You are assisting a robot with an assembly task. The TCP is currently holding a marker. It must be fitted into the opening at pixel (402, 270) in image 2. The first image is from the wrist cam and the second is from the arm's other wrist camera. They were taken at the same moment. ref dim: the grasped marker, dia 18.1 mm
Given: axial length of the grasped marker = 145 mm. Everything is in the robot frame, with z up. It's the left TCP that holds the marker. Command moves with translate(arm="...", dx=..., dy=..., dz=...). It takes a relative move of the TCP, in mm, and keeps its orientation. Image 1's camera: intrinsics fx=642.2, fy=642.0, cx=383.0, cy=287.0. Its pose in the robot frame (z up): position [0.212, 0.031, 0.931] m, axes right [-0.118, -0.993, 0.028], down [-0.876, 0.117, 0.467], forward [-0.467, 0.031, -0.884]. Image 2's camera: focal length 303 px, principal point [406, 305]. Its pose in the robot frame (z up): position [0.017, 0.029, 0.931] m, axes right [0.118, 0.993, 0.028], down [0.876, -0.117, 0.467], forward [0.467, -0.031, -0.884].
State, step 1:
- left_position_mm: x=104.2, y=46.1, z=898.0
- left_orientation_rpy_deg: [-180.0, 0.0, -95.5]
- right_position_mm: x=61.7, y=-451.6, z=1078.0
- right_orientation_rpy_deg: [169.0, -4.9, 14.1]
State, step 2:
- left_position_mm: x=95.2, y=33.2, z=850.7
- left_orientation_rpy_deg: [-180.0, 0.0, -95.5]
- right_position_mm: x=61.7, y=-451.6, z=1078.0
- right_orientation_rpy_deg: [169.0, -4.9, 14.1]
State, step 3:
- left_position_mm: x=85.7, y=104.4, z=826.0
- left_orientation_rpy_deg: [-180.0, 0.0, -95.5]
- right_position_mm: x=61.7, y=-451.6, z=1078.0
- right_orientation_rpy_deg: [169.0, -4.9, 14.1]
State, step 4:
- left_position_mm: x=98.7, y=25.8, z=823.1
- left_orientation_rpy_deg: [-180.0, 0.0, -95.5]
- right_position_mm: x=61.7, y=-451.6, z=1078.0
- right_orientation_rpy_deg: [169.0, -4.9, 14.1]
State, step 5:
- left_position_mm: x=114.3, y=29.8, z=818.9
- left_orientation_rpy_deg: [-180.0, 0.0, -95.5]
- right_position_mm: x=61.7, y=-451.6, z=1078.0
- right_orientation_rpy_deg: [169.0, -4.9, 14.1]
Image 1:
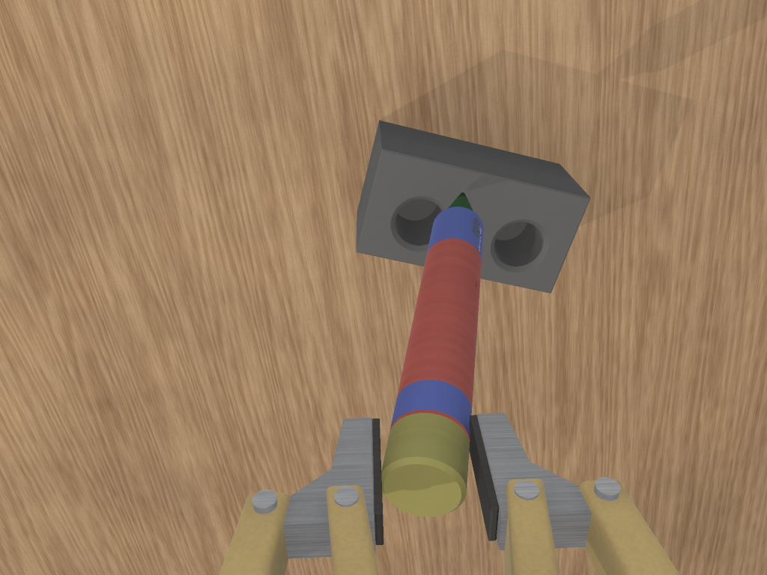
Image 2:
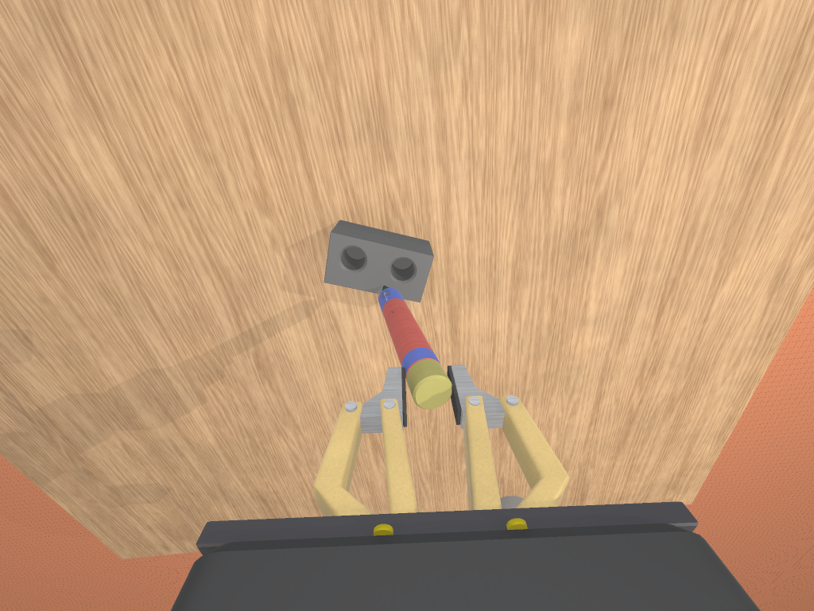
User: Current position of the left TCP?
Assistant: x=114.3, y=29.8, z=818.9
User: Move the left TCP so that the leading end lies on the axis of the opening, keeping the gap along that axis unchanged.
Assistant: translate(arm="left", dx=-11.5, dy=17.5, dz=0.0)
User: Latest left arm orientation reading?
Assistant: [-180.0, 0.0, -95.5]
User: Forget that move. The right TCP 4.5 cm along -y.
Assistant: translate(arm="right", dx=0.0, dy=-45.0, dz=0.0)
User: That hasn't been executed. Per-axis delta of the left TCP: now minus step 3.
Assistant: x=28.6, y=-74.6, z=-7.1
